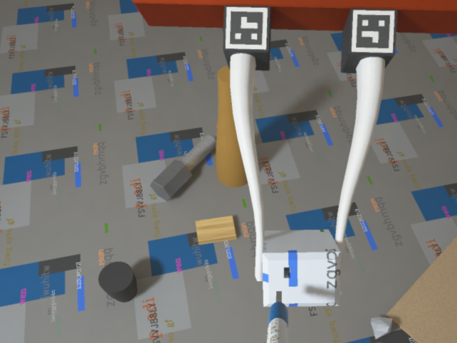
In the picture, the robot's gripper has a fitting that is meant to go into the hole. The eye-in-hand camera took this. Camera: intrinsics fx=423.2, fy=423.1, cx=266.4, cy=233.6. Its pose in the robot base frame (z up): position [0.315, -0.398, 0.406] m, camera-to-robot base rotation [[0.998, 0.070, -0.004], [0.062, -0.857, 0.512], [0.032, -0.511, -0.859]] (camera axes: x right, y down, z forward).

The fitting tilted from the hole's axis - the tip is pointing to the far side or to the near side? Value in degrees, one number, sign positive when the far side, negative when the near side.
-1
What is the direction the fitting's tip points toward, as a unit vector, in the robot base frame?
[0.02, 0.71, -0.70]
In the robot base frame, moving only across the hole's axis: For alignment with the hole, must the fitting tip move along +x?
yes
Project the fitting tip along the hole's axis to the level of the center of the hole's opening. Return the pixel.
x=278, y=284
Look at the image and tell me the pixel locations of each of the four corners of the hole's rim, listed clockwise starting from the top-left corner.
x=283, y=267, x=290, y=267, x=290, y=278, x=283, y=278
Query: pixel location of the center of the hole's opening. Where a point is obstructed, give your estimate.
x=287, y=272
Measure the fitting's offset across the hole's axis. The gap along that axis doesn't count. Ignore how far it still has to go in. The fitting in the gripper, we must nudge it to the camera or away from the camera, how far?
To the camera, 4 mm.
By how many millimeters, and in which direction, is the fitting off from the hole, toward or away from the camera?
4 mm away from the camera
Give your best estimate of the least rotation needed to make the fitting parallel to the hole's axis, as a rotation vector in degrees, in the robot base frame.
[-1, 1, 1]
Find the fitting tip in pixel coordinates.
x=279, y=295
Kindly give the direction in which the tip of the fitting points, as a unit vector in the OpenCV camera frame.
[0.04, -0.25, 0.97]
